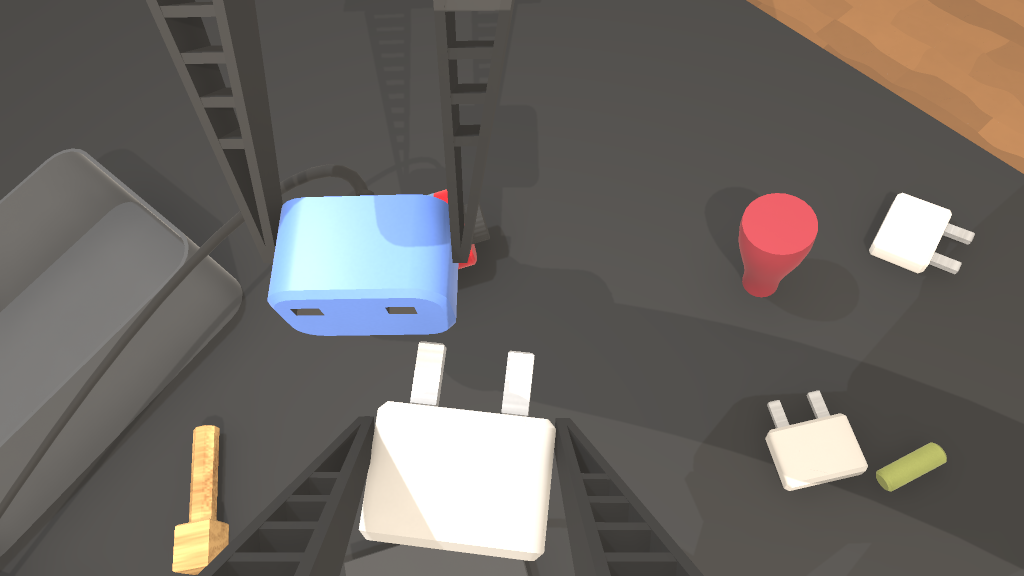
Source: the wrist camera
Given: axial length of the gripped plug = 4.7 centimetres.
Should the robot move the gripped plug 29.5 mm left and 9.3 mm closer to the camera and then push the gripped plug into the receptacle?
No. Swing the gripped plug's tail end 5° right and 10° closer to the camera, pivoting on its tip. Then make that move, and guide it straight in.
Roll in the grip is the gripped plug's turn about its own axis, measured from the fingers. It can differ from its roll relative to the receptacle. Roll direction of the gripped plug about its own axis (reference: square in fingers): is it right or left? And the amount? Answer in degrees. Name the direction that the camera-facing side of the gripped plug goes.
5° left
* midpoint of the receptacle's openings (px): (354, 311)
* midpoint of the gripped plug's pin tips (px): (477, 348)
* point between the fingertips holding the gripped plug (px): (464, 432)
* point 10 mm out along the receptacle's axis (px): (350, 352)
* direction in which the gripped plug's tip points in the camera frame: [0.11, -0.96, 0.24]
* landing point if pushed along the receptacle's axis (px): (477, 331)
